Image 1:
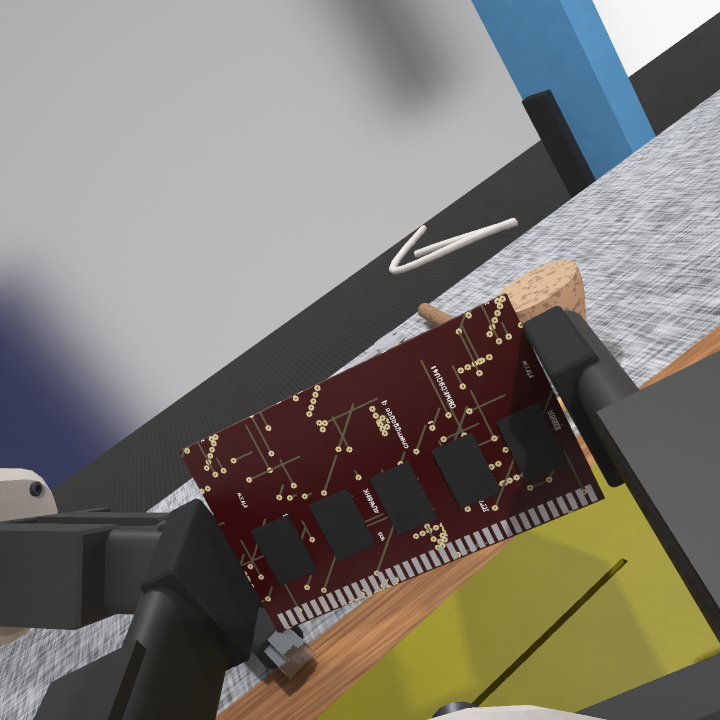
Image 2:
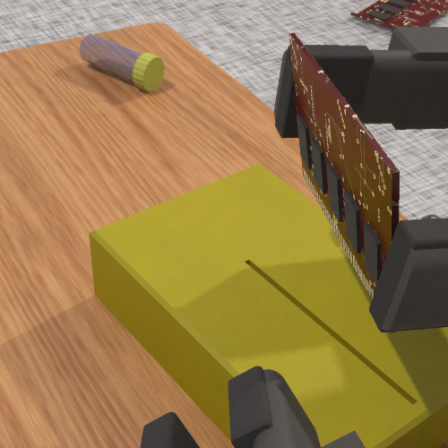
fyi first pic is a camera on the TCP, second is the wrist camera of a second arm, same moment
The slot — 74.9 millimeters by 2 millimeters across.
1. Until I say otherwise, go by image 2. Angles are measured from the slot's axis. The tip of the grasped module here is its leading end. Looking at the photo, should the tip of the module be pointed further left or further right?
It should be pointed further left.

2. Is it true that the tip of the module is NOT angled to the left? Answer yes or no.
yes

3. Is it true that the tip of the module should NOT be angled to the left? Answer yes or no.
no

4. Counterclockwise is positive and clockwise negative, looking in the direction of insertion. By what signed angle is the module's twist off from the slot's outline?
-27°

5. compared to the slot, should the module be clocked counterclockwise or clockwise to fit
counterclockwise

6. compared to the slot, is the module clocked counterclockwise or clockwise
clockwise
